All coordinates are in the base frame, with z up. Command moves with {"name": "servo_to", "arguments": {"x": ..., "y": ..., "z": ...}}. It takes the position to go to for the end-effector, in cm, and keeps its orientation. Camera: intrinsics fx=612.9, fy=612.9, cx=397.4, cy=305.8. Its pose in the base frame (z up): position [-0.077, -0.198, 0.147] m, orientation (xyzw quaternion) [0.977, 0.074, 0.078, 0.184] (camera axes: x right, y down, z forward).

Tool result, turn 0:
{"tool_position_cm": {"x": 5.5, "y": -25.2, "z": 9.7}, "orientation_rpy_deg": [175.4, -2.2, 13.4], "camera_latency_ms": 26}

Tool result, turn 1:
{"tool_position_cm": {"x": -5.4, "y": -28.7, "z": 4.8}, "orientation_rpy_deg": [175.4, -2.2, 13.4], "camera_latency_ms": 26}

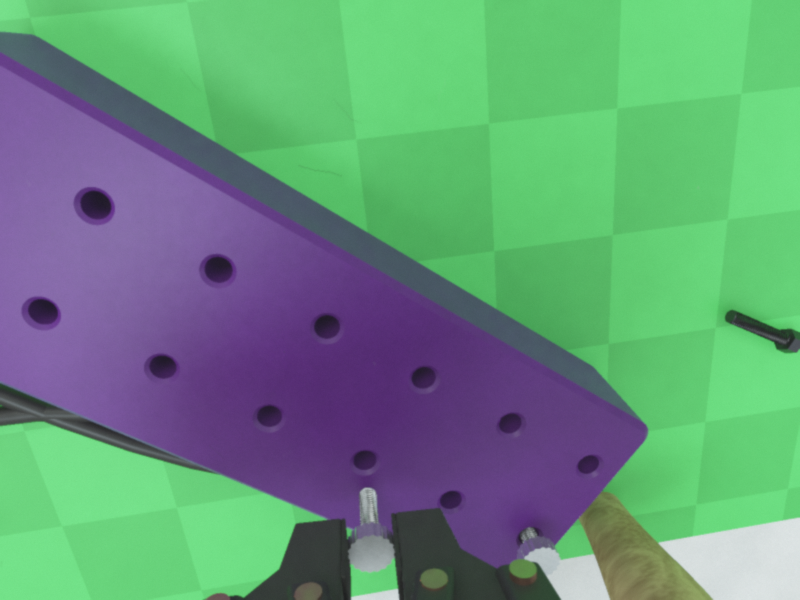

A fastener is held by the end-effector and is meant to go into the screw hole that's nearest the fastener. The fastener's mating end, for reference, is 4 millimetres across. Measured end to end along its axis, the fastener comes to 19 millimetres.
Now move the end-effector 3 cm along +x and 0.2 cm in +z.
{"name": "servo_to", "arguments": {"x": -2.4, "y": -28.7, "z": 5.0}}
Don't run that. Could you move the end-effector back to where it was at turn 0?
{"name": "servo_to", "arguments": {"x": 5.5, "y": -25.2, "z": 9.7}}
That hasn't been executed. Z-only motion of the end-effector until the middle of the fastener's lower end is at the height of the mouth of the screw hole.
{"name": "servo_to", "arguments": {"x": -5.4, "y": -28.7, "z": 4.6}}
